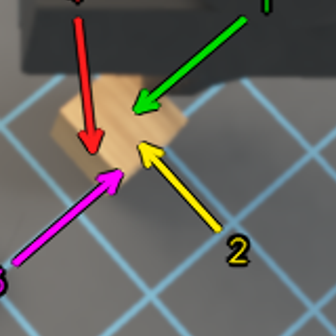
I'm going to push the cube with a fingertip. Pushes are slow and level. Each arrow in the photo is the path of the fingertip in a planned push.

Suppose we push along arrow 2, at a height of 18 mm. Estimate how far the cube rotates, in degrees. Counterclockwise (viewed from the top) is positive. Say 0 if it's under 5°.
0
